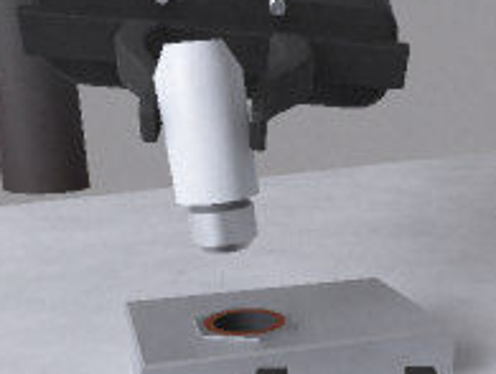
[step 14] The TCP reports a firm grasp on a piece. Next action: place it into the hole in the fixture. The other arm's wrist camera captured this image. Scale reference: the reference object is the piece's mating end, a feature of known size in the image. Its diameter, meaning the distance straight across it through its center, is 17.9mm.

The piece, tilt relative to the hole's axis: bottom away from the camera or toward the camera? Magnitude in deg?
0 degrees

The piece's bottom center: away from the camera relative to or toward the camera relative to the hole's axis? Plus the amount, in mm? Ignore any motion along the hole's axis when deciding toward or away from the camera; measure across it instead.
Hard to tell from this view: somewhere between 9.0 mm toward and 1.0 mm away. I'd look again from closer, or from another side.

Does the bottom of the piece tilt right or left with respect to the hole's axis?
Right

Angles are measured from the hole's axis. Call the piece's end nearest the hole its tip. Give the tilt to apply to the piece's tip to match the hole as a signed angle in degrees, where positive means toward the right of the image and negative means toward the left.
-6°

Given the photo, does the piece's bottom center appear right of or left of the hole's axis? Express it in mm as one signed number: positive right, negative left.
-3.8
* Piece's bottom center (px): [227, 247]
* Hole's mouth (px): [244, 321]
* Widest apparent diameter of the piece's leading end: 46 px
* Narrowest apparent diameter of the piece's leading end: 10 px
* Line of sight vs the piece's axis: 77 degrees
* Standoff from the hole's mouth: 22.1 mm
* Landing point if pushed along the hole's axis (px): [231, 323]
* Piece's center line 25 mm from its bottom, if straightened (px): [221, 153]
